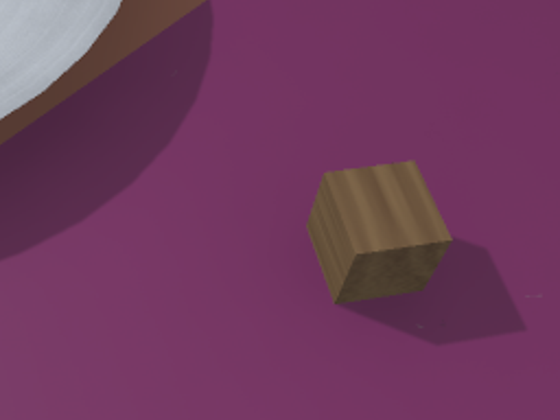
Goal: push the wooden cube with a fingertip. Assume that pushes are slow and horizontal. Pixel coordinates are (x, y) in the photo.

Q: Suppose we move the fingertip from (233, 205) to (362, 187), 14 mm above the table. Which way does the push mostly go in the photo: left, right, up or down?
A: right

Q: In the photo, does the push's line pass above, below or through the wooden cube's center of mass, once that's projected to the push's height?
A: Above it

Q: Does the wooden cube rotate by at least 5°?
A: Yes
